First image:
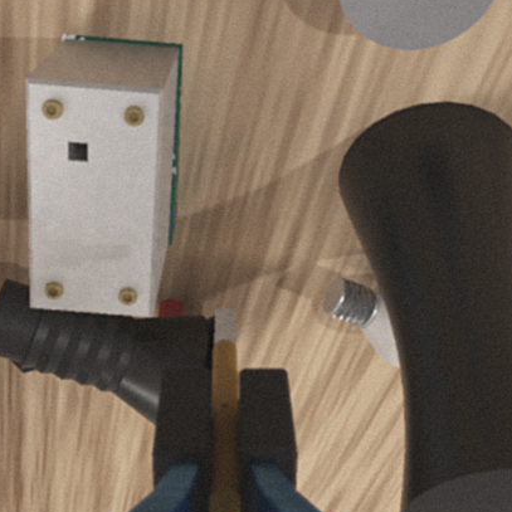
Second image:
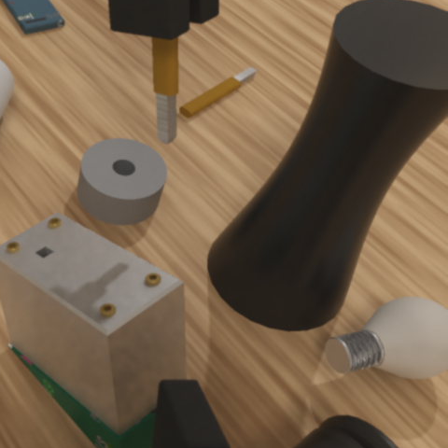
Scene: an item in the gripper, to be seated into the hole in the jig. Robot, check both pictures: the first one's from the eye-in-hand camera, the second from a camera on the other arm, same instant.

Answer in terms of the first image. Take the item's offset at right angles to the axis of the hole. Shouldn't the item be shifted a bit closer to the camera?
Yes
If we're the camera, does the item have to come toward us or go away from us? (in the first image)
toward us
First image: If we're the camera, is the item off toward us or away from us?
away from us
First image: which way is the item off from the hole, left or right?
right
